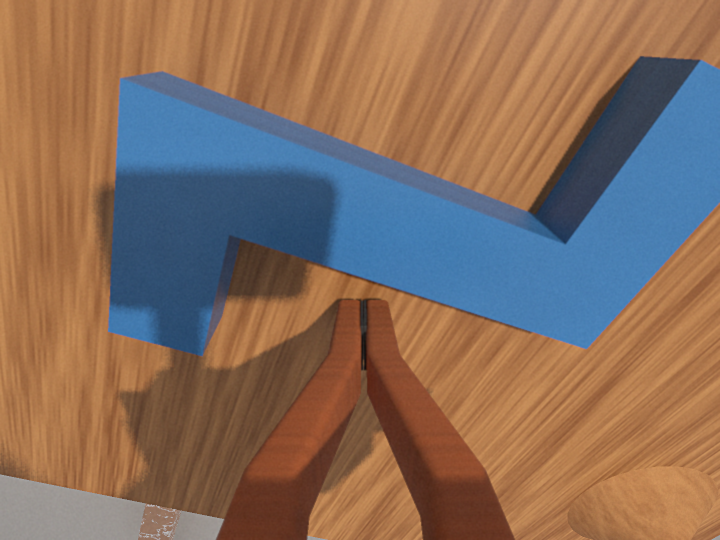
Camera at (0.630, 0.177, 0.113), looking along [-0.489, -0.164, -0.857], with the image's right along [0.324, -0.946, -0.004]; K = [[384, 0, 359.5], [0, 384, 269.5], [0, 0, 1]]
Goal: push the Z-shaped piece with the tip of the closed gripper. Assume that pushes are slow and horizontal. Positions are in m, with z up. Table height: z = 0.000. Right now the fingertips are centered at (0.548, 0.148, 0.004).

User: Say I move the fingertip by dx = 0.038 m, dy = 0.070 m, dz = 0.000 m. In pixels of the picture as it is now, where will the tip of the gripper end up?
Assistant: (173, 157)

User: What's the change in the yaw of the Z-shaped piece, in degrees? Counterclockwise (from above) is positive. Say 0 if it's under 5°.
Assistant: -18
